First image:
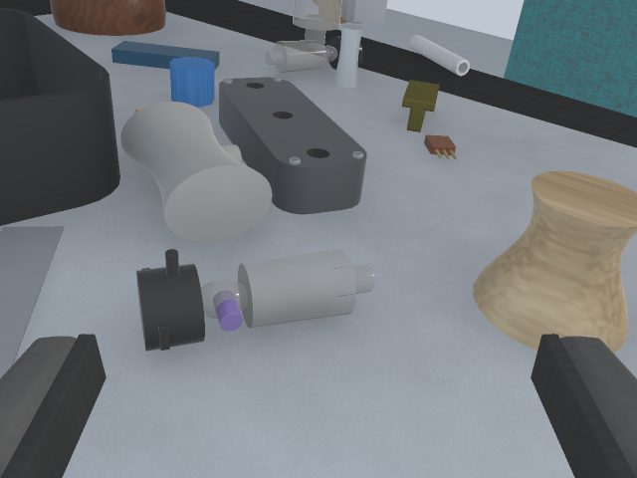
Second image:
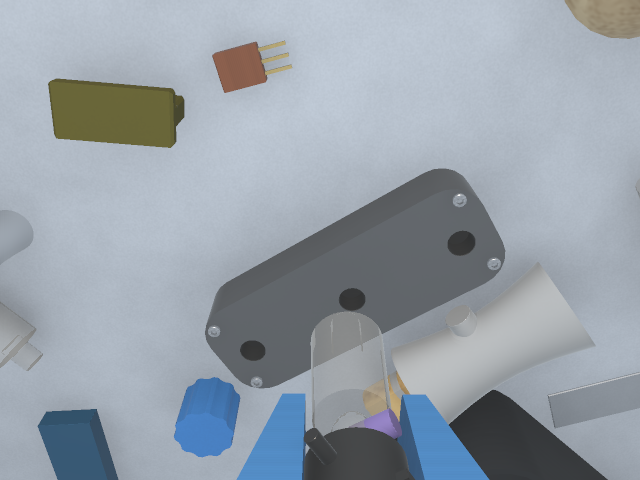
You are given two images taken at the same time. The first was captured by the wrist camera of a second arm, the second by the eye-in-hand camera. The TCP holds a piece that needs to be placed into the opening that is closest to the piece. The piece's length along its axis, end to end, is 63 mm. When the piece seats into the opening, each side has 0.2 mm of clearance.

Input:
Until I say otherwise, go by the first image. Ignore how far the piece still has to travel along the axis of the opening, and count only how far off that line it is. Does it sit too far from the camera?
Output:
Yes.
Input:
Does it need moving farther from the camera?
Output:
No.
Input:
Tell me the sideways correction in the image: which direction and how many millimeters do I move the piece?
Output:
Left, 11.0 mm
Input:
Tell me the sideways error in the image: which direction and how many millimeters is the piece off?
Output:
Right, 11.0 mm
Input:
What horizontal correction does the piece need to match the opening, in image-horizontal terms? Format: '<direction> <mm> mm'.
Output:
left 11.0 mm
